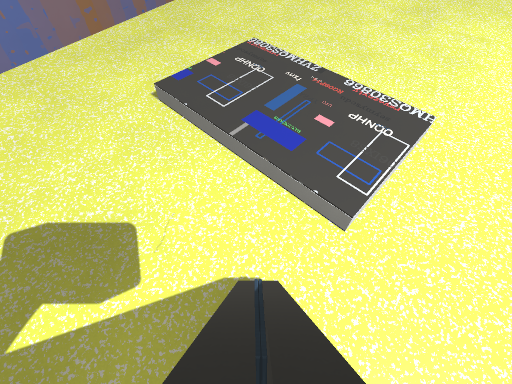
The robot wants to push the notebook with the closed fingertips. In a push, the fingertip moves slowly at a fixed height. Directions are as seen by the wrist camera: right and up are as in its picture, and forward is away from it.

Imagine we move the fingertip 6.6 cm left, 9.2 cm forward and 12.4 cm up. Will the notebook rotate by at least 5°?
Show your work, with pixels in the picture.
The push goes from [257, 291] to [168, 76].
In the picture, it goes mostly up.
The center of mass is at [287, 108].
The push's line passes left of the center of mass.
Pushing up, left of the center of mass, turns it clockwise.
Answer: Yes.

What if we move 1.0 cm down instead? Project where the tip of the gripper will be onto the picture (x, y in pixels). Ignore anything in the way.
[257, 318]
